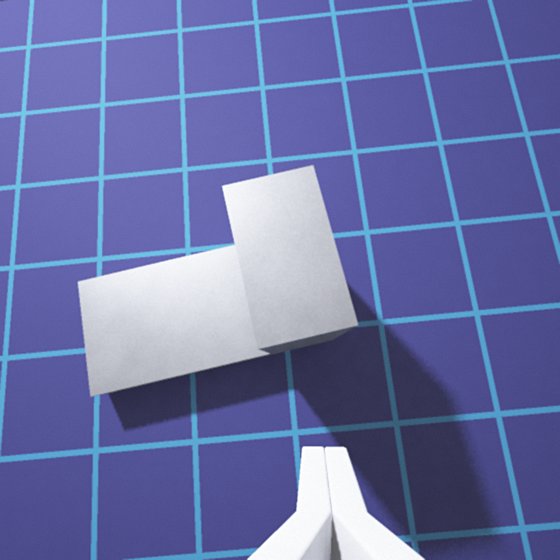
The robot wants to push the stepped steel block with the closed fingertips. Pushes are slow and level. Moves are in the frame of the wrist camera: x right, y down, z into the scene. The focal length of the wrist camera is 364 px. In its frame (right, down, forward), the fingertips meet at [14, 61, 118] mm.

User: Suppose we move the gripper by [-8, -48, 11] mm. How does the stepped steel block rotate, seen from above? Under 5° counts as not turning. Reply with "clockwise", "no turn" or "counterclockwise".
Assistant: counterclockwise
